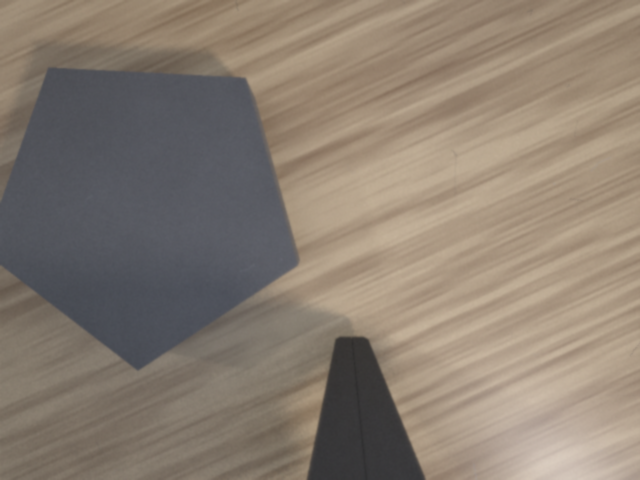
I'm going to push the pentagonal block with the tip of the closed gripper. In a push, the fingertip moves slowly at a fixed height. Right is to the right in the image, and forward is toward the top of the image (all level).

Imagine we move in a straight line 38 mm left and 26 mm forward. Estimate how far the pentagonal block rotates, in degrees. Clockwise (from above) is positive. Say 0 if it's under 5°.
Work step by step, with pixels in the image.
The push goes from (351, 340) to (202, 239).
In the image, it goes mostly left.
The center of mass is at (155, 209). Projected to the push's height, it's at (160, 209).
The push's line passes through the center of mass.
Pushing left, through the center of mass, slides it with almost no turn.
Answer: 0

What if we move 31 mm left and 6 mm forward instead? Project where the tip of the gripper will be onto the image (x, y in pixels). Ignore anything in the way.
(231, 315)

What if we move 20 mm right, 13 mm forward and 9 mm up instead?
(438, 297)
